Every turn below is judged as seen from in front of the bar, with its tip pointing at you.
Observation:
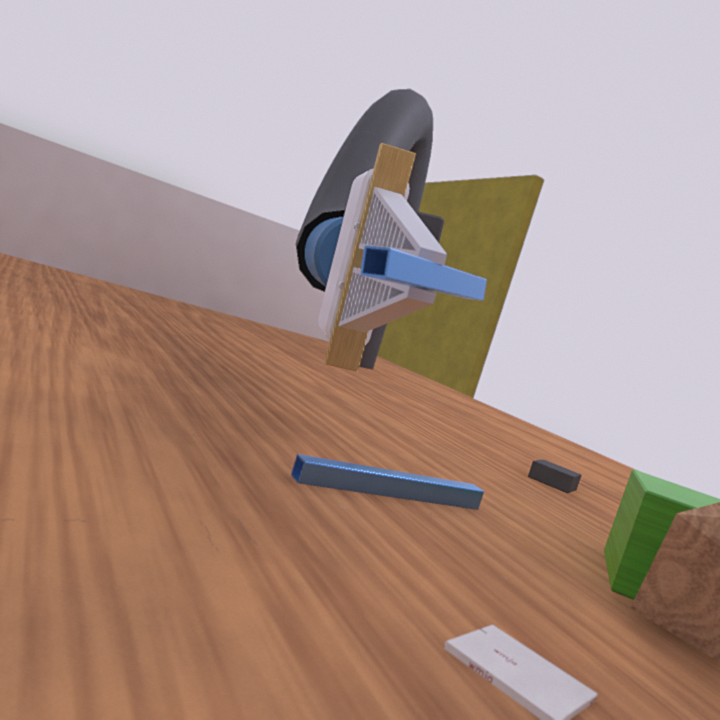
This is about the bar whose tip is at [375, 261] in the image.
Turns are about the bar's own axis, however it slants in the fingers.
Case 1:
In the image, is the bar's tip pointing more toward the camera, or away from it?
Toward

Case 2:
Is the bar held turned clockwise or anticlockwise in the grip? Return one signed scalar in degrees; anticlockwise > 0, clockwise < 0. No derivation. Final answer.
7.3

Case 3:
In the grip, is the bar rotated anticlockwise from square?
Yes
